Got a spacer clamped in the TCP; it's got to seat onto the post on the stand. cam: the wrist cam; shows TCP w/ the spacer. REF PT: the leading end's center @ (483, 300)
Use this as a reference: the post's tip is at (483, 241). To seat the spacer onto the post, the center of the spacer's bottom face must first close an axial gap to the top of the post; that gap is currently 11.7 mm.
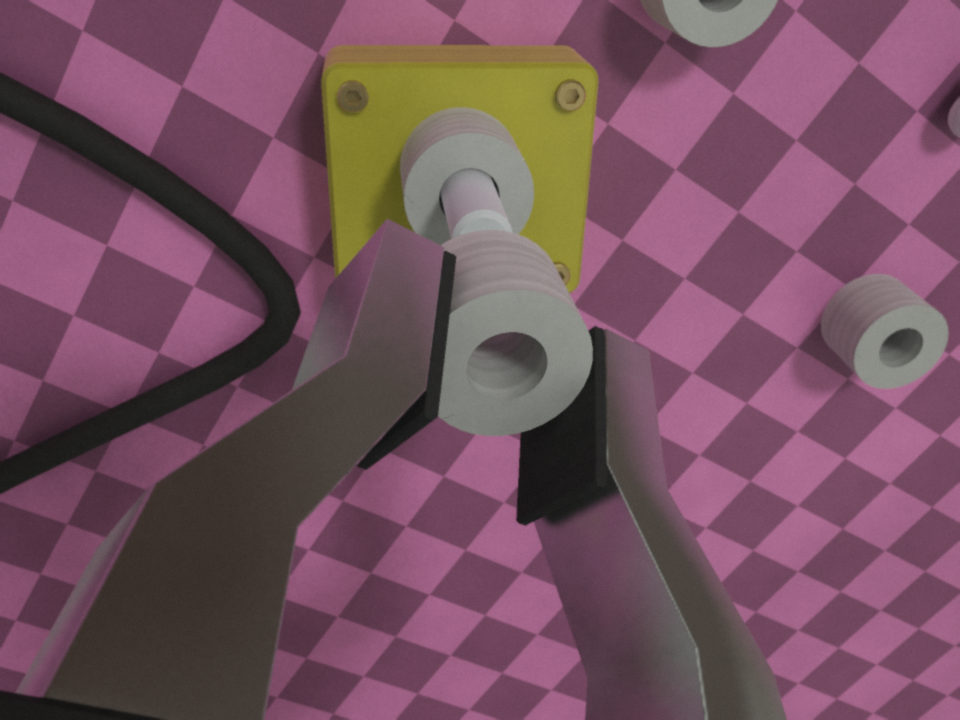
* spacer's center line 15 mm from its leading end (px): (504, 358)
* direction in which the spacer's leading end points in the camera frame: [-0.17, -0.56, 0.81]
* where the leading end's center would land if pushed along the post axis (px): (474, 266)
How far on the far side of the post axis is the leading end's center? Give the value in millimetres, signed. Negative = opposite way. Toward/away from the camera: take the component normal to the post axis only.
4
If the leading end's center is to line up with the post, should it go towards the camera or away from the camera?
towards
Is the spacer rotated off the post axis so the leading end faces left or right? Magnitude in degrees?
left, 2°
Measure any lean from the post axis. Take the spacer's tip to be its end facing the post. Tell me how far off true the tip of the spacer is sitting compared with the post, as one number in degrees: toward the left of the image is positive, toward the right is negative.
2°
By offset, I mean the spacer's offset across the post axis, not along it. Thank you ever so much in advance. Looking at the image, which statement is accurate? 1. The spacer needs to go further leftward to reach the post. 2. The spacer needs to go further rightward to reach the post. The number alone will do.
2
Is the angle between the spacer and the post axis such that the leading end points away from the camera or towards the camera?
towards
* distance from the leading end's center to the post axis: 4 mm
